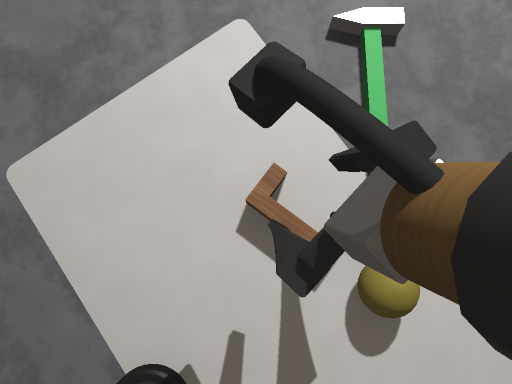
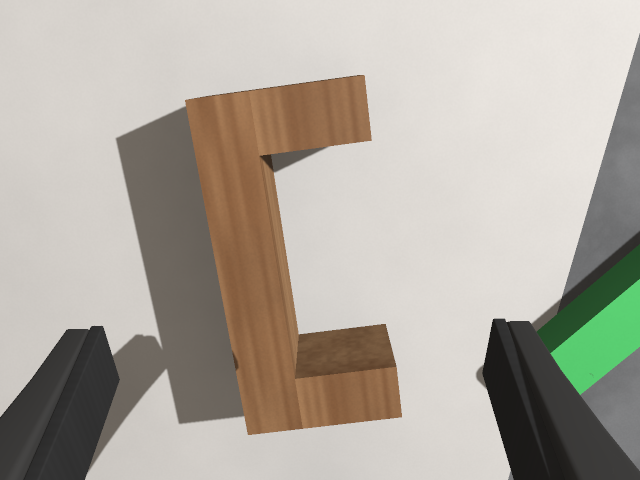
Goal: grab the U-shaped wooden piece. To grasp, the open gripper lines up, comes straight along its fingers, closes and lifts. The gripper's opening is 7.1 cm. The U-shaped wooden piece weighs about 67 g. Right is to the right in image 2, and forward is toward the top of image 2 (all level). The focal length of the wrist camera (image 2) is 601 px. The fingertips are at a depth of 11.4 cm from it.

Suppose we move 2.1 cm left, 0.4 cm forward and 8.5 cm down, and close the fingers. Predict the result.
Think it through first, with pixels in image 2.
Open fingertips: [134, 224] and [352, 220]
Their height above the table: 2.0 cm
Way in: clear.
The fingers overlap it by 1.8 cm from their tips.
Width at the pads: 2.0 cm
Once gripped, the pads press on it head-on.
Weight: about 67 g
Center of mass: [282, 256]
The pads can hold that.
Answer: It's held firmly, and lifts cleanly.
